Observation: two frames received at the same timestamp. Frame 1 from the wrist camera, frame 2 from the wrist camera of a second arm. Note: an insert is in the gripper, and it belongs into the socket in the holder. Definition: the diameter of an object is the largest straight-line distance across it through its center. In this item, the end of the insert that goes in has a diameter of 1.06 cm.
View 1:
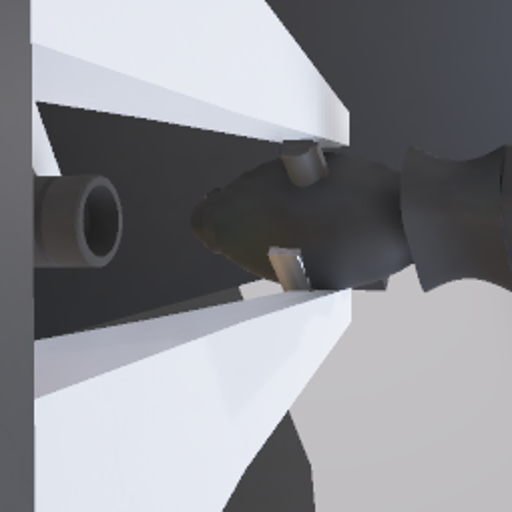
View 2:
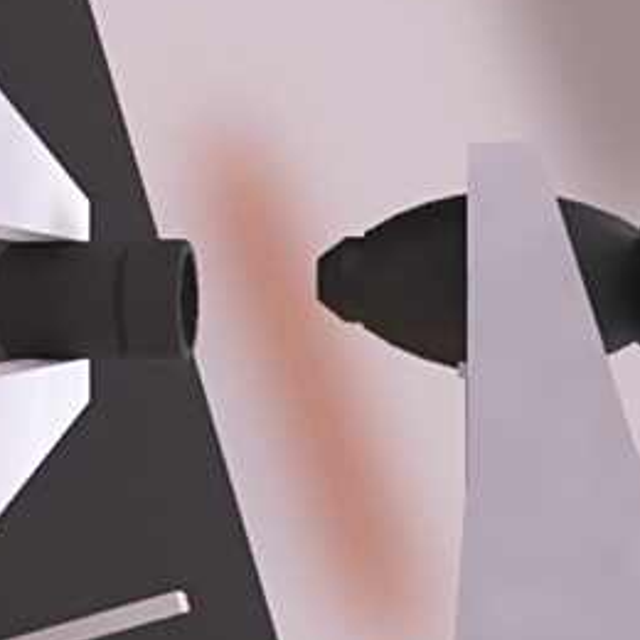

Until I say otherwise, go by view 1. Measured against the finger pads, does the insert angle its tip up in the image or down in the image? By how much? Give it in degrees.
up, 1°

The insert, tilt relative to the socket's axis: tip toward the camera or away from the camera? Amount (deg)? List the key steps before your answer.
If it were straight, the insert would be seen about 66° from end-on
It's seen about 64° from end-on
Its back end leans 66 - 64 = 2° toward the camera, so its tip points away from the camera
=> away, 2°

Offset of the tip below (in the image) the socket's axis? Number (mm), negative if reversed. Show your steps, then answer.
Tip at (198, 220), socket at (101, 221)
Gap along the axis ≈ 15.4 mm
Pushed straight in, it lands at (113, 221)
Its miss has a component of 0.6 px down in the image
Scale that way ≈ 6.04 px/mm
Offset = 0.6 / 6.04 = 0.1 mm
=> +0.1

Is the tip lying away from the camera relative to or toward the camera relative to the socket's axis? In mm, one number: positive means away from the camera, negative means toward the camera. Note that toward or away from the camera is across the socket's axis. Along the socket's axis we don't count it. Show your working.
View 1: tip at (198, 220), socket at (101, 221)
View 2: tip at (318, 278), socket at (189, 300)
Let g be the gap along the axis, d the offset away from view 1's camera, and s the offset downward in view 1
s ≈ 0.1 mm
In view 1 it looks 15.4 mm out along the axis: 0.87 g + 0.48 d = 15.4
In view 2 it looks -2.6 mm across the axis (down is positive): -0.67 d + 0.75 s = -2.6
Solving: g = 15.5 mm, d = 4.0 mm
=> +4.0

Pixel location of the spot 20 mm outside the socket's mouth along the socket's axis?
(214, 220)

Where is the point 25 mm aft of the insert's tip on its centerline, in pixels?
(344, 220)

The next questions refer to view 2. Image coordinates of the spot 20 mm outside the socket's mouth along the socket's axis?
(355, 299)

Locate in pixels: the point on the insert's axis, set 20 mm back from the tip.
(491, 282)

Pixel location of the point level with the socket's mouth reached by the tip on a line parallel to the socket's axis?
(193, 279)

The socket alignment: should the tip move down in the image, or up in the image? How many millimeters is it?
down, 2.5 mm

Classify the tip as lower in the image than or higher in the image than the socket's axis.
higher
